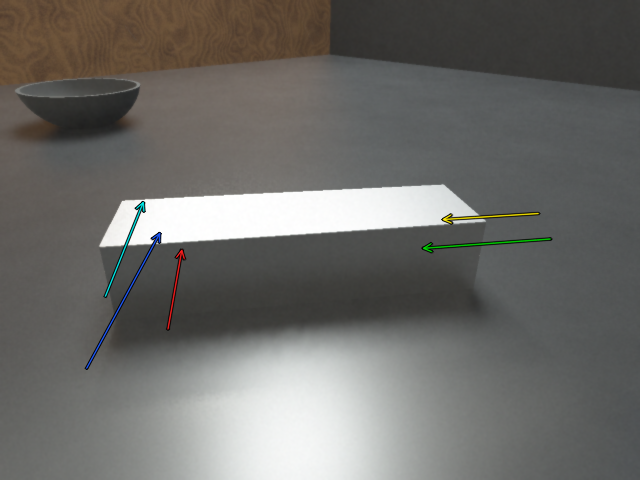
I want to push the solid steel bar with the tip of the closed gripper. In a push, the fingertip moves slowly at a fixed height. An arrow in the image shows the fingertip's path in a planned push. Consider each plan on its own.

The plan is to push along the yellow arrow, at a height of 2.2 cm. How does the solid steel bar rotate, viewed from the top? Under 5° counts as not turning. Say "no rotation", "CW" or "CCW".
no rotation

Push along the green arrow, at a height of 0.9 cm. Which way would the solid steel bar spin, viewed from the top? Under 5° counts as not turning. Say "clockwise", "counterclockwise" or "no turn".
no turn
